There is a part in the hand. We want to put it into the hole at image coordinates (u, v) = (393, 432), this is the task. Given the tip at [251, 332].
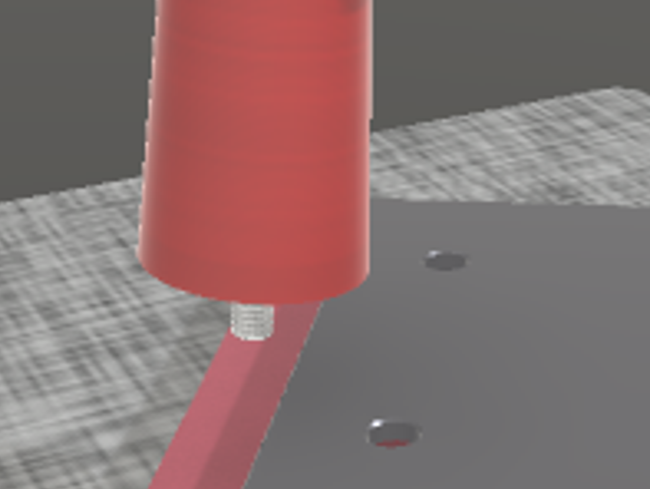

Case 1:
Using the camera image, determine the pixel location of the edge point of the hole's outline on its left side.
[366, 434]
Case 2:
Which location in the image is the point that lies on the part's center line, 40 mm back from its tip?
[263, 50]
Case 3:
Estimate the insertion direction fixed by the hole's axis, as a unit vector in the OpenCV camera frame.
[0.00, 0.83, 0.55]
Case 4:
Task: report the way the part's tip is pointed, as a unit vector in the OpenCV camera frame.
[-0.12, 0.85, 0.51]
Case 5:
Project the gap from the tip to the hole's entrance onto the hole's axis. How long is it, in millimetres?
8.0 mm
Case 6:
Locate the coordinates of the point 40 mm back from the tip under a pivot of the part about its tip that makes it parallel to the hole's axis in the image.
[223, 52]
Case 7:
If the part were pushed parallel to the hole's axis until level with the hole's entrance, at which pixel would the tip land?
[256, 382]
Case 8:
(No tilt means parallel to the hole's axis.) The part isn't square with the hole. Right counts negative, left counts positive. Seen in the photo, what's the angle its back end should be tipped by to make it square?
7°
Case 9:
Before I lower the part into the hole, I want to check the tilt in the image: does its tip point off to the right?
No
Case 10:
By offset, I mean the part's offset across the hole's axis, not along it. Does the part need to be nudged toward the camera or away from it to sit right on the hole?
Toward it
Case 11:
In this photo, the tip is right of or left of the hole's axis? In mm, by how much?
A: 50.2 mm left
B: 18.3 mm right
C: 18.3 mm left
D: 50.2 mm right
C
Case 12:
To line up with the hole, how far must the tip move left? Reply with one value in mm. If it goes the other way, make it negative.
-18.3
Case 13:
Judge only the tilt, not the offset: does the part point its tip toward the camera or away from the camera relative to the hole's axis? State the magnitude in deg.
toward, 2°
